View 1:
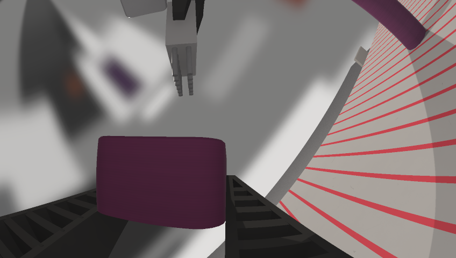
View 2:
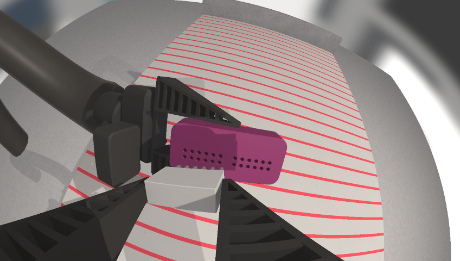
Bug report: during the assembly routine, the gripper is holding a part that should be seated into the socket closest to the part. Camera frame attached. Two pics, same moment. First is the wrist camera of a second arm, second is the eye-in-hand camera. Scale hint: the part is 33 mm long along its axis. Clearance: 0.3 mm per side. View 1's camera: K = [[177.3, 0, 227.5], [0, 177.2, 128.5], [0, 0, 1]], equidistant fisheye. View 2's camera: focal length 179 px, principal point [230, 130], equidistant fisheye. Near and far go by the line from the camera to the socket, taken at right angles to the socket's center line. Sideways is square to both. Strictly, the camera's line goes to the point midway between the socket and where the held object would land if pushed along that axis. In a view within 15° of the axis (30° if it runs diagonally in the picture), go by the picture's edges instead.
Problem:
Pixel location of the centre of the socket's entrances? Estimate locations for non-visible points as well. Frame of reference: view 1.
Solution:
[181, 147]
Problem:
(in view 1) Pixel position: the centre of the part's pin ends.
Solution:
[184, 86]
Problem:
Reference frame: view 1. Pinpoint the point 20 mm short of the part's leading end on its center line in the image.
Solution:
[182, 45]
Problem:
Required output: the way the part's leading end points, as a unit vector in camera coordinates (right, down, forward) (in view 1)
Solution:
[0.11, 0.99, -0.07]
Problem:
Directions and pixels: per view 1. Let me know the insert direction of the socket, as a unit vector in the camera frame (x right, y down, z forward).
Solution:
[0.00, 0.98, -0.21]
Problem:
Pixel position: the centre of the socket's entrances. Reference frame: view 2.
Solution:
[201, 156]
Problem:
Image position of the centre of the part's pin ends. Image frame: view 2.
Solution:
[199, 171]
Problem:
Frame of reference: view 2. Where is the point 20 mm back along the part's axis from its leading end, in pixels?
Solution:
[188, 185]
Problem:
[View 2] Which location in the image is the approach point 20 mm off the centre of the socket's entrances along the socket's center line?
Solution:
[197, 169]
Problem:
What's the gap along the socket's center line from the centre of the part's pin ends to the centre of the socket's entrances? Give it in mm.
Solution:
25.0 mm
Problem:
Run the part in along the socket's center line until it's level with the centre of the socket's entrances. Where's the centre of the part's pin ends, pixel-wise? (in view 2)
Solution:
[205, 155]
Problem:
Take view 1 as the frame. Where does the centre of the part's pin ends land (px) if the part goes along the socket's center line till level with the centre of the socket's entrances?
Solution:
[180, 148]
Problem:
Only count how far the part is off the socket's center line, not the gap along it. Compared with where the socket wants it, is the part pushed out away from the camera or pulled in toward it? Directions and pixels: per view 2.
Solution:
Pulled in
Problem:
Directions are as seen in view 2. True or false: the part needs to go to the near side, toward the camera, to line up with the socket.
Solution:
False
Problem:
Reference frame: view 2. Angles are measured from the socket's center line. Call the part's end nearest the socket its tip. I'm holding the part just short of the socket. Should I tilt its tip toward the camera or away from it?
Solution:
Toward the camera.
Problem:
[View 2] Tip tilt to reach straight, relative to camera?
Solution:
4.8° toward the camera.
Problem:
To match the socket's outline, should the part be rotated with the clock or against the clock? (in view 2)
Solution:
with
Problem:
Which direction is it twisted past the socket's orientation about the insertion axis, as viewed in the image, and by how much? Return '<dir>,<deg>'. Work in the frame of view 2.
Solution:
counterclockwise,9.8
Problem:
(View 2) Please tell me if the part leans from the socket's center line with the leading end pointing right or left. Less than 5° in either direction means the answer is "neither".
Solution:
Right
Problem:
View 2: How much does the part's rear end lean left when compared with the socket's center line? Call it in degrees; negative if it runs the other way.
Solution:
9.4
